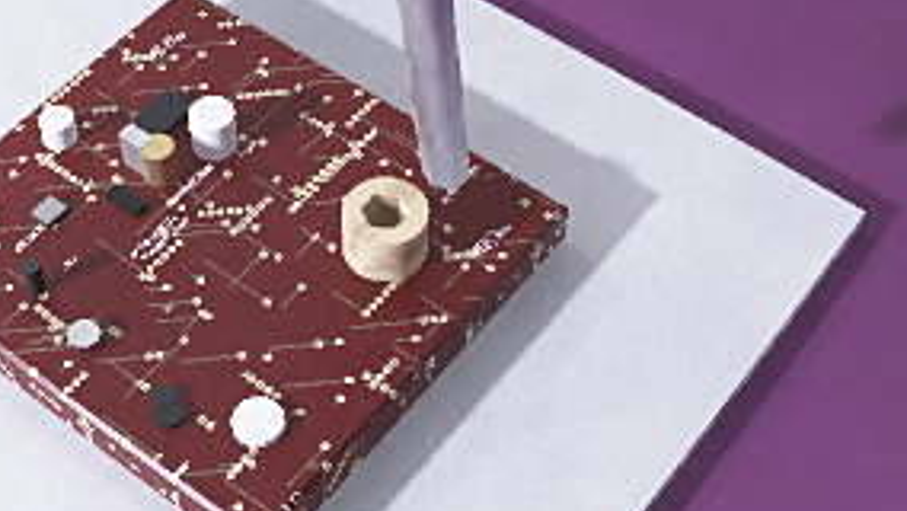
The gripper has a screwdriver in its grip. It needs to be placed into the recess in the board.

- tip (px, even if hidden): (446, 172)
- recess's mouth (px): (385, 210)
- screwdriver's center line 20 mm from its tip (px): (435, 81)
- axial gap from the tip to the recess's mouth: 17 mm
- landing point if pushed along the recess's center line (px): (442, 247)
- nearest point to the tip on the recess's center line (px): (385, 134)
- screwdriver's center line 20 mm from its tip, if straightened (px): (451, 73)

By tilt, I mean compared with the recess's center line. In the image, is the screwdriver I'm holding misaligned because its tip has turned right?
Yes

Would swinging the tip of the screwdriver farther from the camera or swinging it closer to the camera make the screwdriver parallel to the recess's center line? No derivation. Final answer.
closer

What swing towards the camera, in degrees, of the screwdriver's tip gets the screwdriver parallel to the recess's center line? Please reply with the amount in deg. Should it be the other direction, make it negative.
4

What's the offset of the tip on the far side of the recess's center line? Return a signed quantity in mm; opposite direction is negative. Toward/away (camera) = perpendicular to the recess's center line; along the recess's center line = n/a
-7

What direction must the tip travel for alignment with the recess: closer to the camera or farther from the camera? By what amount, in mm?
7 mm farther
